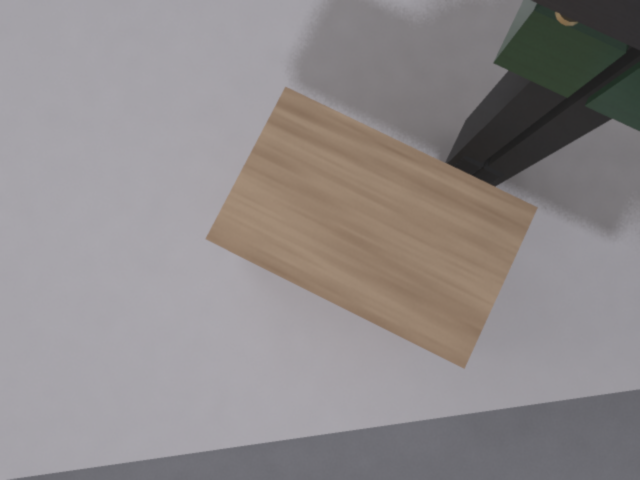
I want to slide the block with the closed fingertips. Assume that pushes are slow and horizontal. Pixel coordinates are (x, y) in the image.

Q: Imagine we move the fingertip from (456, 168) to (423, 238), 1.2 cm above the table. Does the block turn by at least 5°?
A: Yes.
